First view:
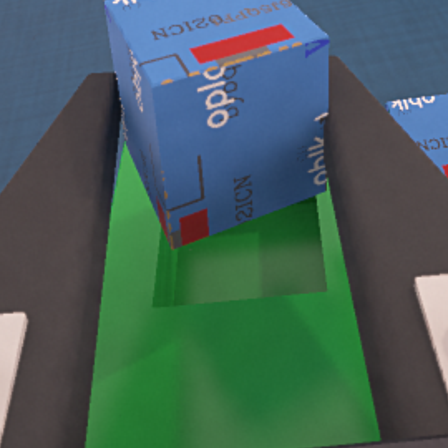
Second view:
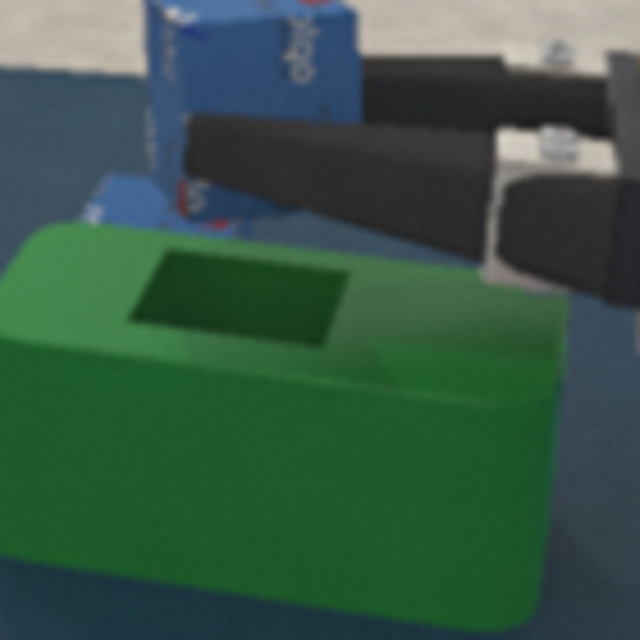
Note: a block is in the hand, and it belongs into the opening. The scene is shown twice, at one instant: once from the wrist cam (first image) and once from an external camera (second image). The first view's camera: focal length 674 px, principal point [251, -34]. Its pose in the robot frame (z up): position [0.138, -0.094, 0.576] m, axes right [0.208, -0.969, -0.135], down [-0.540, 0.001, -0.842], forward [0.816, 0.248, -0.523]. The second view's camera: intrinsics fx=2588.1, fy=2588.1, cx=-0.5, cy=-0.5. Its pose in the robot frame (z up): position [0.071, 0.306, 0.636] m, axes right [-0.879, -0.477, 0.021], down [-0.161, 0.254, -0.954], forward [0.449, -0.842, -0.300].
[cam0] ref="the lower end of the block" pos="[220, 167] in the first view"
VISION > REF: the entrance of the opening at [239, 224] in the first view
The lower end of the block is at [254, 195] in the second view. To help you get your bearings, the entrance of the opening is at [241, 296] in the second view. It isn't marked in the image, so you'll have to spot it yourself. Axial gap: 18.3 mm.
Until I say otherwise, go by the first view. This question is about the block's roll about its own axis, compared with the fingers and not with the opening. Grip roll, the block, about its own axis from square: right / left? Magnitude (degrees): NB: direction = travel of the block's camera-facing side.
Right, 20°

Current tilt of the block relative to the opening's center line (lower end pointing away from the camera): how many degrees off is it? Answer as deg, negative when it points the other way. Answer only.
-5

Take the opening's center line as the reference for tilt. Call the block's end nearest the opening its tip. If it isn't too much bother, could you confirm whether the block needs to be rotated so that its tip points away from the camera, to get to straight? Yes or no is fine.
Yes

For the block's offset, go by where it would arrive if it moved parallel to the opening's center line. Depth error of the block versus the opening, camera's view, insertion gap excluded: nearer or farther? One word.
nearer

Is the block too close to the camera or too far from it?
Too close

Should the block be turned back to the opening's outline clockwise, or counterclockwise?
clockwise

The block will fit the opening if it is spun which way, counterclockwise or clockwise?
clockwise

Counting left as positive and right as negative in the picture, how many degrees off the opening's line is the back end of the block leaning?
-7°

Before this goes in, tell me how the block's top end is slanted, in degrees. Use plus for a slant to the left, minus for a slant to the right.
-7°

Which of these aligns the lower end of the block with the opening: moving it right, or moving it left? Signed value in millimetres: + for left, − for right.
-1.0

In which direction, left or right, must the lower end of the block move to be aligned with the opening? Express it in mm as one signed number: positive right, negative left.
1.0
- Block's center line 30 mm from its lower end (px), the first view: [210, 26]
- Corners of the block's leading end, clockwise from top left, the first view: [125, 144], [258, 103], [326, 192], [172, 251]
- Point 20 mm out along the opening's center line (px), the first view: [223, 154]
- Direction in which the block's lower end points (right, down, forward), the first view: [0.04, 0.90, 0.43]
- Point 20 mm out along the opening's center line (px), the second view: [247, 182]
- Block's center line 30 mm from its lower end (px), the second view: [247, 13]
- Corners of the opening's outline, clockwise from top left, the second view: [166, 248], [351, 271], [323, 348], [125, 322]
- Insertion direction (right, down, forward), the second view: [-0.02, 0.95, 0.30]
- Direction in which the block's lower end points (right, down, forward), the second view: [0.05, 0.98, 0.18]
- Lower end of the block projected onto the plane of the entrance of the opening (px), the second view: [249, 298]
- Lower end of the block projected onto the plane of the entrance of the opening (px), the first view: [235, 230]

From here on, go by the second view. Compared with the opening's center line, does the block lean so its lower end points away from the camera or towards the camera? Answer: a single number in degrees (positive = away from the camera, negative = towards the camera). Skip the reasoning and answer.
-7

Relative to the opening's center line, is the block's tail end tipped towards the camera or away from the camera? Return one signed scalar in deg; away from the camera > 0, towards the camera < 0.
7
